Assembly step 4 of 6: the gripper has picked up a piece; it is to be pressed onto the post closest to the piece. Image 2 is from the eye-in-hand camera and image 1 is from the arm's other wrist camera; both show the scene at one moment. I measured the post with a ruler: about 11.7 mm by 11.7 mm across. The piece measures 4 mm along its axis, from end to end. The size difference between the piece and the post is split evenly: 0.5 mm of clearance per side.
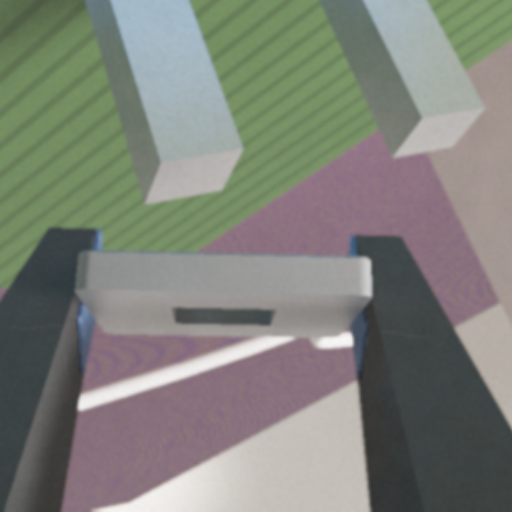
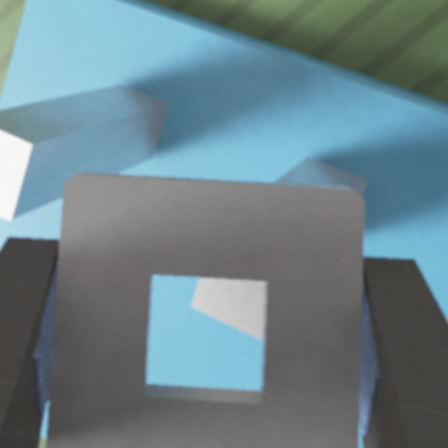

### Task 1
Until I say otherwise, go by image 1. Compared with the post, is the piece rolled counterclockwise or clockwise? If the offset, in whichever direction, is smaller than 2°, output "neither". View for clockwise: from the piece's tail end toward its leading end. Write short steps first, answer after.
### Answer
Across its leading end, its midline runs from (95, 278) to (353, 284)
Matched to the post, that would run from (95, 271) to (343, 291)
So it's rolled about 16° counterclockwise
Final answer: Counterclockwise

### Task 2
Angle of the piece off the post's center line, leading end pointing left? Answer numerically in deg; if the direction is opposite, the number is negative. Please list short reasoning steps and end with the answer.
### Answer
Leading end at (224, 281)
10 mm back along its center line: (221, 365)
If it were straight, that would be at (249, 358)
The difference has a component of 28.7 px left
At about 8.27 px/mm, that's 28.7 / 8.27 = 3.5 mm
Its tail end leans asin(3.5 / 10) = 20° that way, so its leading end points right
Final answer: -20

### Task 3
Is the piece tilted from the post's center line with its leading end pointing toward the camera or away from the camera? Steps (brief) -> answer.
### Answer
If it were straight, the piece would be seen about 72° from end-on
It's seen about 79° from end-on
Its tail end leans 79 - 72 = 7° away from the camera, so its leading end points toward the camera
Final answer: Toward

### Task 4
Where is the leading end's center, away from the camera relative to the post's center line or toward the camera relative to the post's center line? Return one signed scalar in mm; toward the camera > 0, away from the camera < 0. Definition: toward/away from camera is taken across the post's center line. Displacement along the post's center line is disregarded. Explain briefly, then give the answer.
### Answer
Image 1: leading end at (224, 281), post at (193, 177)
Image 2: leading end at (206, 328), post at (244, 284)
Let g be the gap along the axis, d the offset away from image 1's camera, and s the offset to the right in image 1
s ≈ -0.4 mm
In image 1 it looks 13.8 mm out along the axis: 0.91 g + 0.41 d = 13.8
In image 2 it looks 6.4 mm out along the axis: 0.43 g - 0.63 d + 0.65 s = 6.4
Solving: g = 15.2 mm, d = -0.2 mm
Final answer: 0.2
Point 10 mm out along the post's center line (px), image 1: (215, 243)
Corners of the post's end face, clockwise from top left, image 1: (161, 162), (243, 148), (221, 190), (144, 204)
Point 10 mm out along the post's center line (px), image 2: (218, 310)
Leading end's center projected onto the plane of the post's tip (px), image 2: (246, 285)
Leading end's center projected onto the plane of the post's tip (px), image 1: (190, 177)
